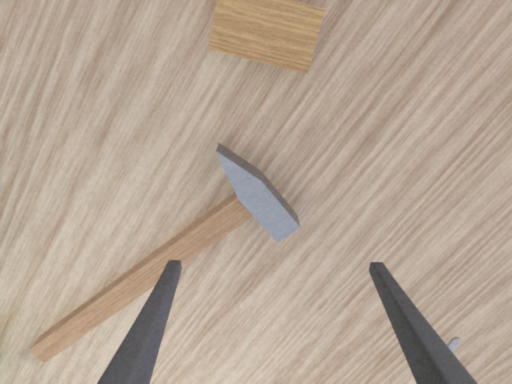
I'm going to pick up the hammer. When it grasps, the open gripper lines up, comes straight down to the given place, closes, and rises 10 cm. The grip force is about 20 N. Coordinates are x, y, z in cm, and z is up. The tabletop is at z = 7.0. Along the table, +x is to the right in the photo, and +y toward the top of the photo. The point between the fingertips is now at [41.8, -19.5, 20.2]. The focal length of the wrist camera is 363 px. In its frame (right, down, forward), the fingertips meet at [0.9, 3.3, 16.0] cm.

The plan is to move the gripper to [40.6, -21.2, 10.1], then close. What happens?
The fingers miss it, and close on air.

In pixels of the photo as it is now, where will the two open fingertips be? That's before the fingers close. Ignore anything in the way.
[193, 203] and [309, 204]

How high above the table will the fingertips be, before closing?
3.1 cm

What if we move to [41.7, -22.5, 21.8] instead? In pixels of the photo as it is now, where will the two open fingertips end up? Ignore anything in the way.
[176, 344] and [367, 346]

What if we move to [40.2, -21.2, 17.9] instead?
[162, 267] and [321, 269]
